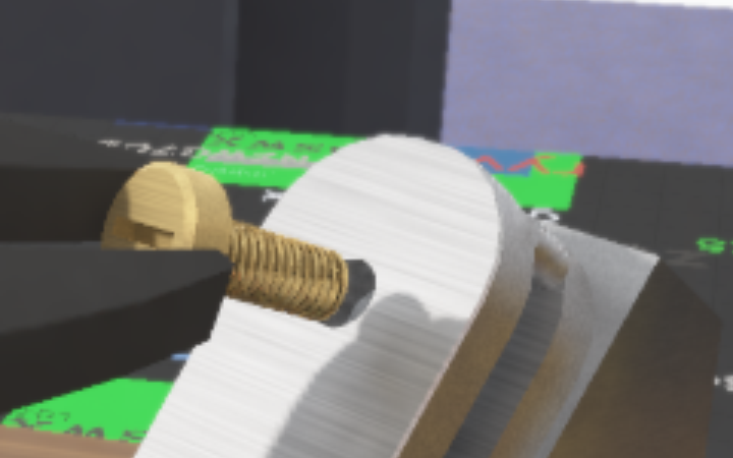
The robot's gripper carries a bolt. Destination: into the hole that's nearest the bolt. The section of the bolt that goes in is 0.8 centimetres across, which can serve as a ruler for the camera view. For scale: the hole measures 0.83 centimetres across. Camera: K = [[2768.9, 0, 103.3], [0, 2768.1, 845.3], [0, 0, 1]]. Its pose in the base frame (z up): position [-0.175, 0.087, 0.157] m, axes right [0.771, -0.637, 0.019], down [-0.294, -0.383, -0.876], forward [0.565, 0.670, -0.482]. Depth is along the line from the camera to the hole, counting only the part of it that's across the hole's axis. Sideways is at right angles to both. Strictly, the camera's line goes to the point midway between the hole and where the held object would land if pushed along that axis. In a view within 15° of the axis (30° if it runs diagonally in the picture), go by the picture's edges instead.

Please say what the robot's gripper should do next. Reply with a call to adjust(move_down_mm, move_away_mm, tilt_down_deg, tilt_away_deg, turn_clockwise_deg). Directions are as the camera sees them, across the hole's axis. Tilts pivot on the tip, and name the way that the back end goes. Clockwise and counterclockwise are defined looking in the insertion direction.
adjust(-0.7, 4.3, -17, -3, 0)

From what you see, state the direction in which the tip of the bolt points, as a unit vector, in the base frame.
[0.93, -0.12, -0.36]

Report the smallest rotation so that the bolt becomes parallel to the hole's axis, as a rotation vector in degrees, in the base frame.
[4, 16, 6]

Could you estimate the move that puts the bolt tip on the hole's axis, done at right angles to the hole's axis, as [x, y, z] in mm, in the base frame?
[1.1, 4.0, 1.4]

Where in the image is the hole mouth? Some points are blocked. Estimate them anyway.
(343, 293)

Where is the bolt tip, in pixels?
(325, 286)

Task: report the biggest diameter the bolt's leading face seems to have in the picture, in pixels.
72 px

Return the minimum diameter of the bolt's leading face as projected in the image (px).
46 px

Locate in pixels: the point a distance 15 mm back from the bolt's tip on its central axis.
(219, 255)

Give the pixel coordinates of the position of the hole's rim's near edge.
(364, 310)

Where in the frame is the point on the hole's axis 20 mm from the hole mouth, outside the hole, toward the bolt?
(242, 208)

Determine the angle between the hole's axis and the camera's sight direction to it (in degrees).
44.2°

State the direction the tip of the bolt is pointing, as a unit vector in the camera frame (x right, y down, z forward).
[0.78, 0.09, 0.62]

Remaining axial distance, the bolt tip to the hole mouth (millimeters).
7.4 mm

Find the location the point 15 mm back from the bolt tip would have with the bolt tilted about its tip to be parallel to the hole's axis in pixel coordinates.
(246, 221)

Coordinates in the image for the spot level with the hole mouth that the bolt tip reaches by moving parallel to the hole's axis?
(361, 316)
